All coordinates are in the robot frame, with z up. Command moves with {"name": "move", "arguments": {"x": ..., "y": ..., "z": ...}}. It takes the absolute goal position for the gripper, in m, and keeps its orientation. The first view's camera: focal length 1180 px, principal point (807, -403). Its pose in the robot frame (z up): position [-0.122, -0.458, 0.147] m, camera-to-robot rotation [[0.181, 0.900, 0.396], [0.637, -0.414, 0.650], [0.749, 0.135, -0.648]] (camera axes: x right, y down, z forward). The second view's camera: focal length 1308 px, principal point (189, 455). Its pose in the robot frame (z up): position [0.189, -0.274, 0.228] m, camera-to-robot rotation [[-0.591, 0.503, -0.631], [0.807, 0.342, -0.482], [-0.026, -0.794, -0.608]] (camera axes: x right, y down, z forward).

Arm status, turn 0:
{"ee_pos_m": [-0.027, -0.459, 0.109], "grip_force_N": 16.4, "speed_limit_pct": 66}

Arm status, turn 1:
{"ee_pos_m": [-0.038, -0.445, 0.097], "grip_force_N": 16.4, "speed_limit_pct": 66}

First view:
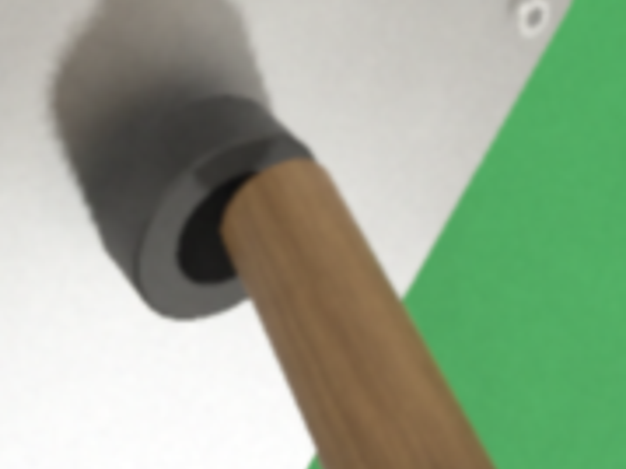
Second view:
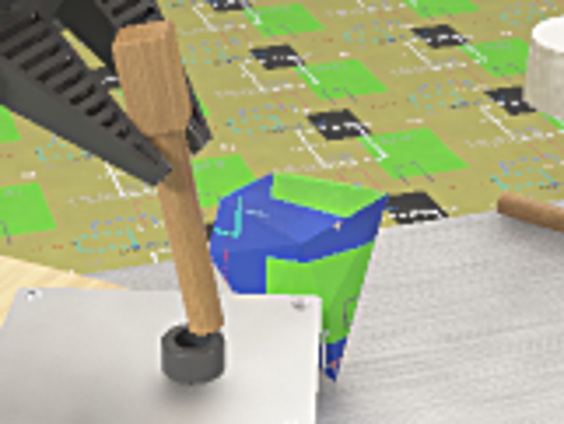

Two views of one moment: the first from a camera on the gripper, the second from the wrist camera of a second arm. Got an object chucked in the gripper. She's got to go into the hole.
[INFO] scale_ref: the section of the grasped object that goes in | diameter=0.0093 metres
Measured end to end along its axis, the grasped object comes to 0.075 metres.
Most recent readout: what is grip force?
16.4 N
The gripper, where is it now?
[-0.038, -0.445, 0.097]
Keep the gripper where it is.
{"name": "move", "arguments": {"x": -0.038, "y": -0.445, "z": 0.097}}
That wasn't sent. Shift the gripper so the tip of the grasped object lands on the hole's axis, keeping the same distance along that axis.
{"name": "move", "arguments": {"x": -0.036, "y": -0.448, "z": 0.097}}
